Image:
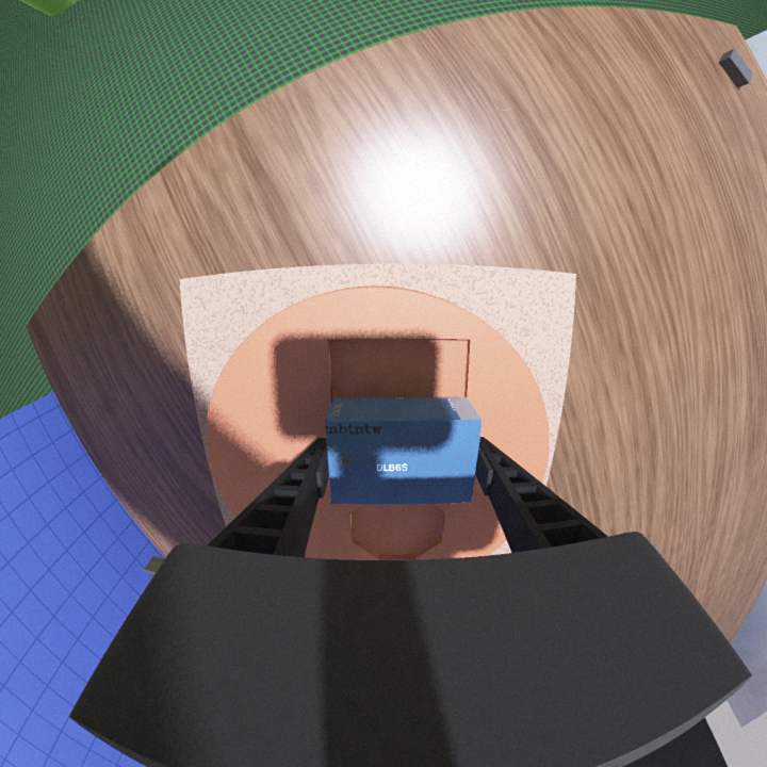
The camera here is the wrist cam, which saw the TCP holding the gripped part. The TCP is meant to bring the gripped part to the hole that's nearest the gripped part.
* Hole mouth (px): (399,384)
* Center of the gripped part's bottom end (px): (400,437)
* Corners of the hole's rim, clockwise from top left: (327,339), (470,339), (464,426), (332,426)
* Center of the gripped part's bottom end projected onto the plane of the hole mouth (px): (400,433)
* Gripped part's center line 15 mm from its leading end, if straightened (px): (401,454)
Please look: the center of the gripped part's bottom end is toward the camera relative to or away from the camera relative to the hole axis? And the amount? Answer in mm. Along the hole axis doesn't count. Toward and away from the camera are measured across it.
22.4 mm away
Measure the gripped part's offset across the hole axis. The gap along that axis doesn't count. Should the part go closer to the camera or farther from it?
Closer
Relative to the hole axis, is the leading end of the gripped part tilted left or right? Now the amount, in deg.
1.5 degrees left
